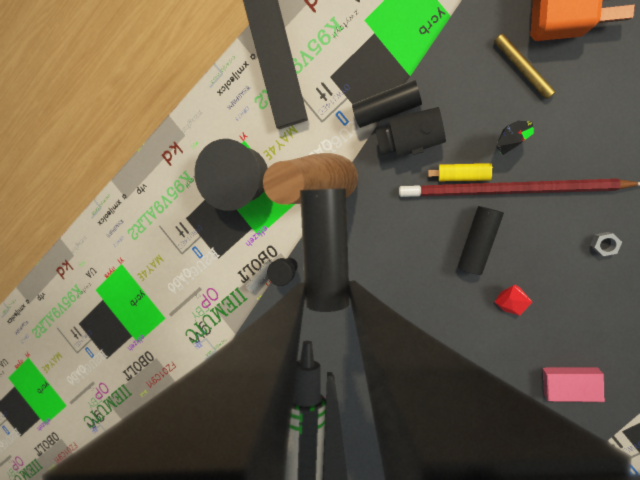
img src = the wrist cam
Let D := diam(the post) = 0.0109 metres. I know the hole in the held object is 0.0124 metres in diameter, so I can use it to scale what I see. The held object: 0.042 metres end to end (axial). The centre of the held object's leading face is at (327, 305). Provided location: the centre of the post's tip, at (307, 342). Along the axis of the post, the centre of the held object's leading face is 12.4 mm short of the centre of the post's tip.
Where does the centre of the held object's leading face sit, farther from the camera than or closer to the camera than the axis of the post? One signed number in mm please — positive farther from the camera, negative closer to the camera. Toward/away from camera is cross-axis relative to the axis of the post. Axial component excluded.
5.2
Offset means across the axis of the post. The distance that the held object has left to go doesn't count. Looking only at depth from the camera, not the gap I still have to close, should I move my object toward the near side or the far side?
Toward the near side.
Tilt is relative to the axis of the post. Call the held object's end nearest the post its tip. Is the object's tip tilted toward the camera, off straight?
No.
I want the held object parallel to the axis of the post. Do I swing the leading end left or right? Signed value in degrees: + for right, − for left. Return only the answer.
-4
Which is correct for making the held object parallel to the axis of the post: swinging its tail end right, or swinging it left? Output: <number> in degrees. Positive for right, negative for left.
4
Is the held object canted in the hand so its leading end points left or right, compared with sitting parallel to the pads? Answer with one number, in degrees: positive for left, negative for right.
0
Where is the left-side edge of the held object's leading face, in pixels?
(305, 305)
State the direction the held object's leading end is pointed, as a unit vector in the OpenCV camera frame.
[0.04, 0.99, 0.14]
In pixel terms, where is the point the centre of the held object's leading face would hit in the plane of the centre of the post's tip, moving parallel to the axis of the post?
(326, 337)
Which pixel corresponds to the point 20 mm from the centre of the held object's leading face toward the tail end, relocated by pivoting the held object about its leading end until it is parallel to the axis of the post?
(329, 250)
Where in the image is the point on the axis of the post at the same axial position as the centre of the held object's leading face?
(308, 308)
